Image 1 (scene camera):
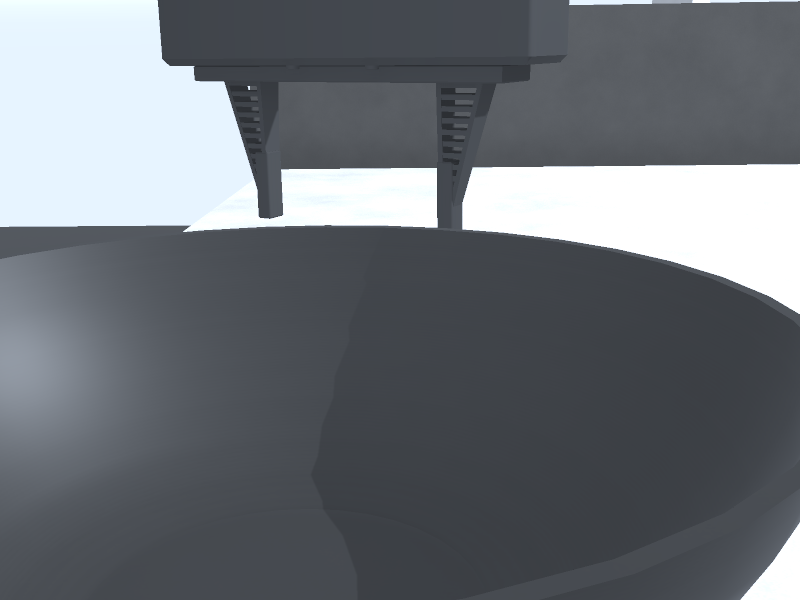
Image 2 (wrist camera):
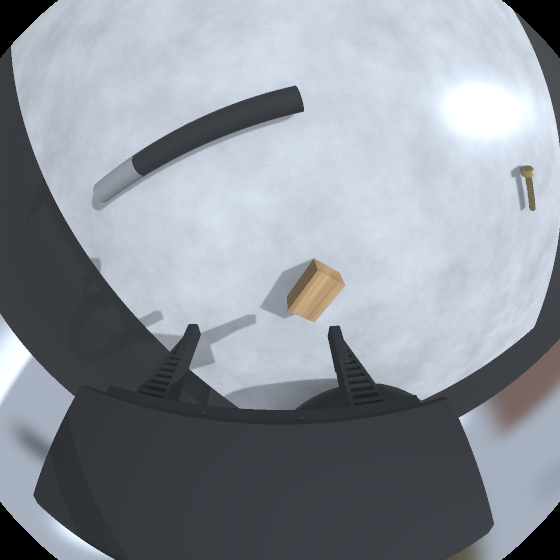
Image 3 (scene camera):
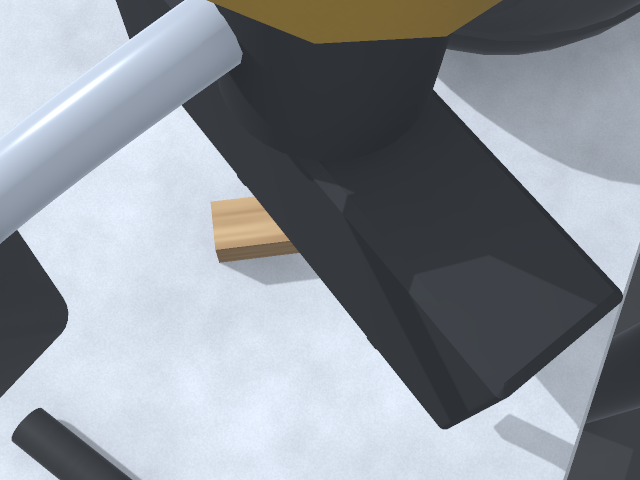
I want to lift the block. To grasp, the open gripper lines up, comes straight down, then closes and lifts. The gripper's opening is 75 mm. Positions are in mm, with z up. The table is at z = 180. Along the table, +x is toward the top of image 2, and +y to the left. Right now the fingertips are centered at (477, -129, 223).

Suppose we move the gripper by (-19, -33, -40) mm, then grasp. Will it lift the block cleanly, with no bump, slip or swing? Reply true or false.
false
